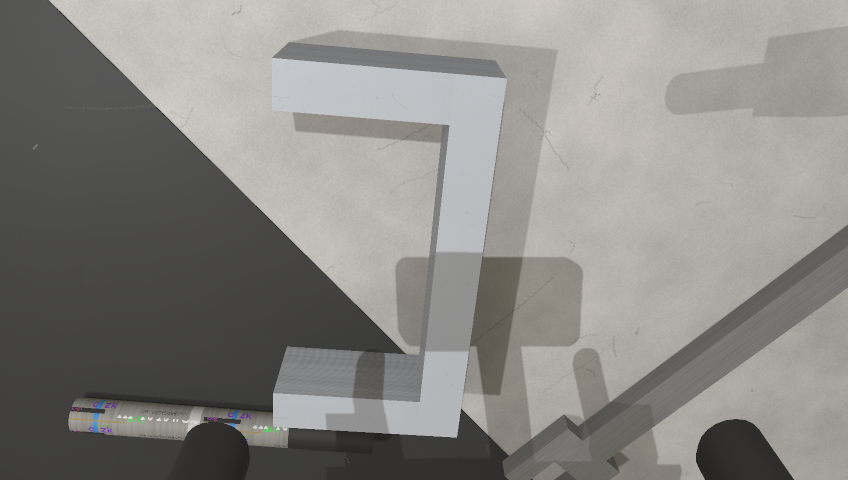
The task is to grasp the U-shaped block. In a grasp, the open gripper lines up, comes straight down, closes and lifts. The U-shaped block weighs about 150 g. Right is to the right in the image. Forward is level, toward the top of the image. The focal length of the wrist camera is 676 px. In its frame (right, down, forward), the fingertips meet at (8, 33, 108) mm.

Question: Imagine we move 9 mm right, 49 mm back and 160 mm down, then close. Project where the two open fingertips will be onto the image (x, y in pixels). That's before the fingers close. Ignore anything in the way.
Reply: (371, 266) and (546, 266)

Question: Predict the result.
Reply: It's held firmly, and lifts cleanly.

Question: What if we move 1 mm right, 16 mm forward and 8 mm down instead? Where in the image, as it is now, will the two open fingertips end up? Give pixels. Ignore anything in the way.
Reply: (255, 333) and (694, 331)
